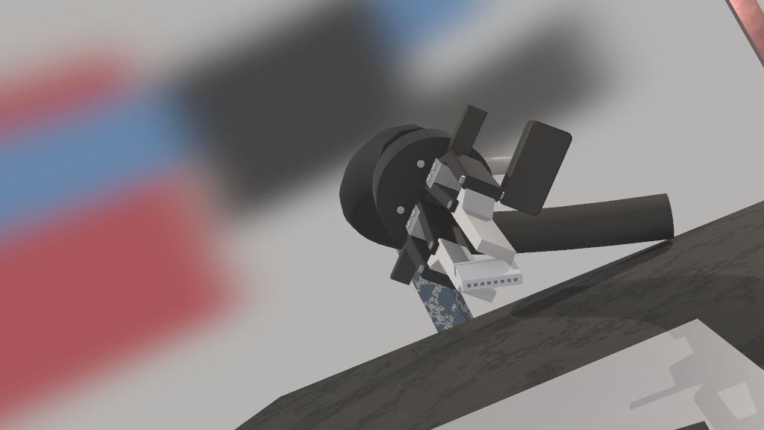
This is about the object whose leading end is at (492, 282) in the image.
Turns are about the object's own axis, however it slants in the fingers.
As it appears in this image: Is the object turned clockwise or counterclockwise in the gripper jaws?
counterclockwise
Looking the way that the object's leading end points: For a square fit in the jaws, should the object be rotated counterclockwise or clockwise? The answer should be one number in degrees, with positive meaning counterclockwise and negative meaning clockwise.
29
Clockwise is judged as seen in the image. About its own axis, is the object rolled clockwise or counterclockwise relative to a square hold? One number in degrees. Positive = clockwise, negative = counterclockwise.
-29
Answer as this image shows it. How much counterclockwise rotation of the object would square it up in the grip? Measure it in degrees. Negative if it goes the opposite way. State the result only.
-29
